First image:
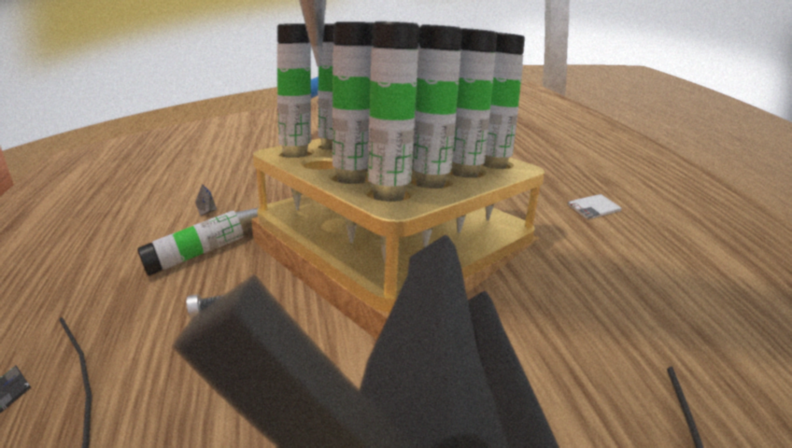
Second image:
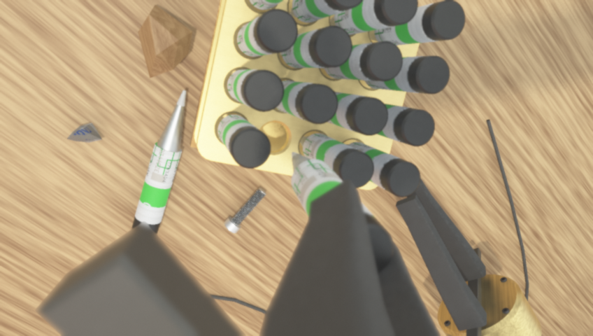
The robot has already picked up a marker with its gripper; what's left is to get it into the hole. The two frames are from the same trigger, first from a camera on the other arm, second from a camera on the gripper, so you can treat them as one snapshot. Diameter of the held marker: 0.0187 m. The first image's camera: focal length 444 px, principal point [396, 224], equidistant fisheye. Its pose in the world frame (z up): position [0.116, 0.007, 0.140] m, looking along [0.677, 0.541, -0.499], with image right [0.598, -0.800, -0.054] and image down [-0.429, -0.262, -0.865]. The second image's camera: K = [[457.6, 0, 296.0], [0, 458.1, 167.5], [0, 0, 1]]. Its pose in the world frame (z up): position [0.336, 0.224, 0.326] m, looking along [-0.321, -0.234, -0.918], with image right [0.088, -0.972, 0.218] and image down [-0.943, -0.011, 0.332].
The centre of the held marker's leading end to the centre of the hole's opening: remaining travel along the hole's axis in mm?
50.8 mm
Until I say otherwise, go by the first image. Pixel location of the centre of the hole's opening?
[320, 163]
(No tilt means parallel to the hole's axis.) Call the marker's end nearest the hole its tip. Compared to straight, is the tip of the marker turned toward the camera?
No
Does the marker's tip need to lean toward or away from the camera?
It needs to lean toward the camera.
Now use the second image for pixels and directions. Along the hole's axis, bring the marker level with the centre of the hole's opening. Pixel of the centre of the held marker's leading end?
[273, 139]
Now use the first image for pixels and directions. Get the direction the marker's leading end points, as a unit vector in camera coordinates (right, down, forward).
[0.05, 0.88, 0.47]
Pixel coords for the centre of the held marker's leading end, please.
[318, 66]
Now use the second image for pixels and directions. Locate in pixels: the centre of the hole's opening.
[274, 138]
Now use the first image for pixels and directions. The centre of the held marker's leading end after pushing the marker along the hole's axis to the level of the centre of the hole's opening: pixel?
[318, 163]
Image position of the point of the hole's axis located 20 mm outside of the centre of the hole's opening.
[320, 126]
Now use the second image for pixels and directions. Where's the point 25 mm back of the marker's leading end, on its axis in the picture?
[303, 168]
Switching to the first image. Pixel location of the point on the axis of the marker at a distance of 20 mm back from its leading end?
[315, 26]
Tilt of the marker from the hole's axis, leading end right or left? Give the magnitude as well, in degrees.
Right, 6°
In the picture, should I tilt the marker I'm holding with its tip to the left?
Yes
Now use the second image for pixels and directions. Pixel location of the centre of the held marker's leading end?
[293, 153]
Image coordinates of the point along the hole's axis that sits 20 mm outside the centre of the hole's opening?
[281, 142]
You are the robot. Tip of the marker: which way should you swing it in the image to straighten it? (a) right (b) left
b
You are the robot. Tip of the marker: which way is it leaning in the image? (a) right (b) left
a
